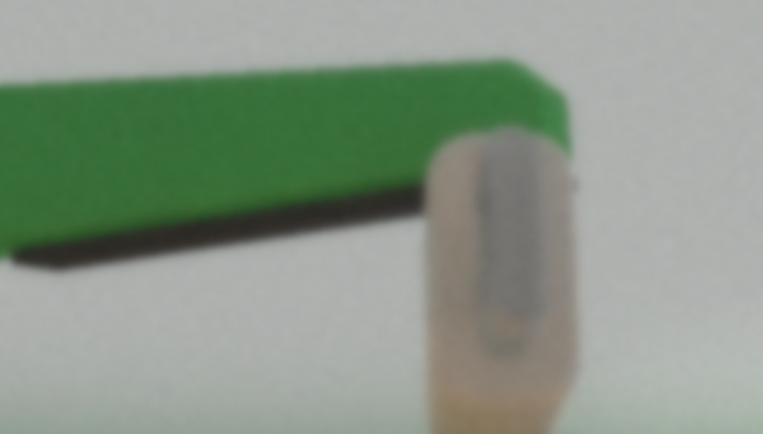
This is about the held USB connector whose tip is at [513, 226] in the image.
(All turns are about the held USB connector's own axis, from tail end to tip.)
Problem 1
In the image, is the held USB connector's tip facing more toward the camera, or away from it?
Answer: toward
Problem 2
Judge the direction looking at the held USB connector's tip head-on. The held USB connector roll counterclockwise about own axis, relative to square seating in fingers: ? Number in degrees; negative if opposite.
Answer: -2
